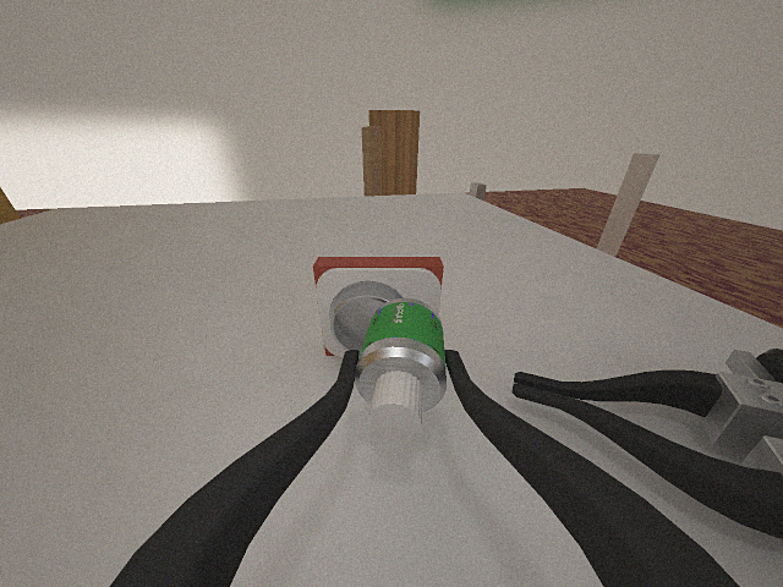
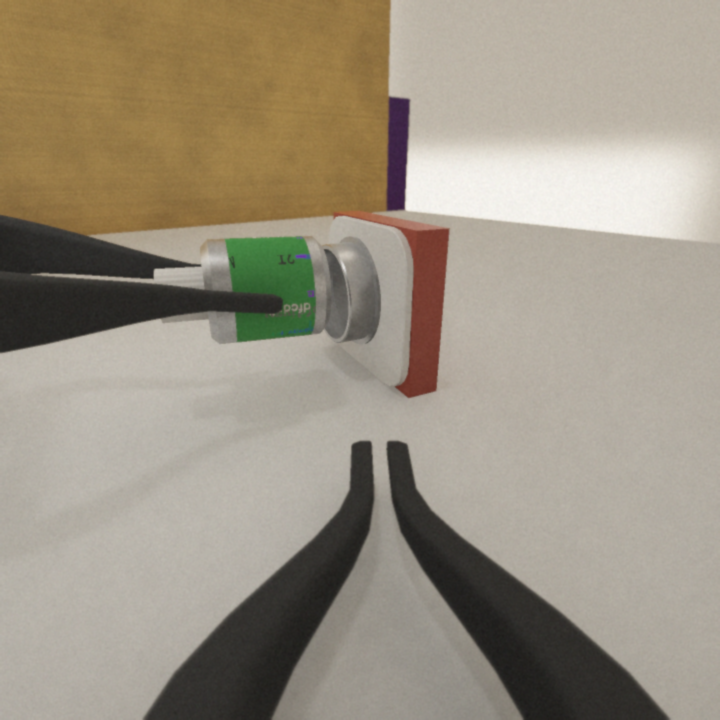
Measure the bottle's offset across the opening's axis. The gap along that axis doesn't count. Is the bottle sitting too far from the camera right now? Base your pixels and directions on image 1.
No

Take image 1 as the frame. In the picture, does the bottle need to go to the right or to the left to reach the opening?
It needs to go to the left.

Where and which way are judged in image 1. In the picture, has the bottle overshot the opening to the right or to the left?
It has overshot to the right.

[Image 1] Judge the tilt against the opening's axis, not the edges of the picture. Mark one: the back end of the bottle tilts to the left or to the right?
left

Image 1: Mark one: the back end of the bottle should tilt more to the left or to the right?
right

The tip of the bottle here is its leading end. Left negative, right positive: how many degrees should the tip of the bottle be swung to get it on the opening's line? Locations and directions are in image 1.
-7°
